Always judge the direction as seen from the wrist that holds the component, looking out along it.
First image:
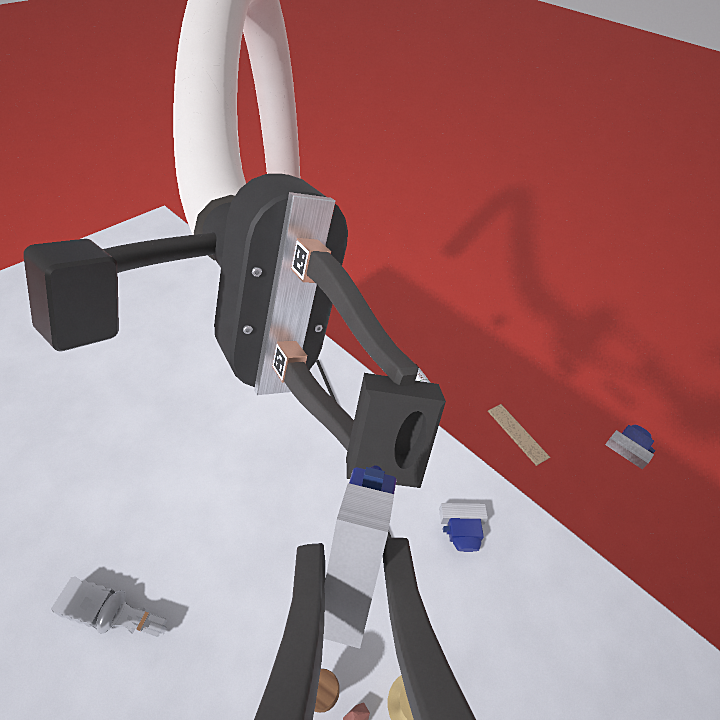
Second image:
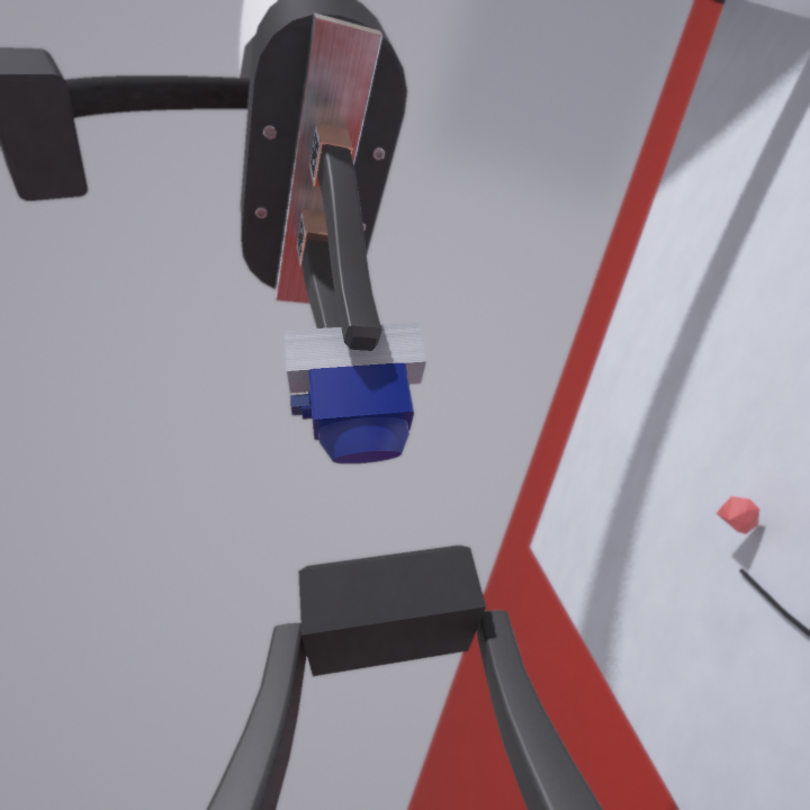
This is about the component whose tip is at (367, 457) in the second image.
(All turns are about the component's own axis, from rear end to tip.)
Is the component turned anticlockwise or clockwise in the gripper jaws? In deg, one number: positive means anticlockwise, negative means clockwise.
-13
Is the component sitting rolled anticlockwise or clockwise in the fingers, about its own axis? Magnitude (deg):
13 degrees clockwise
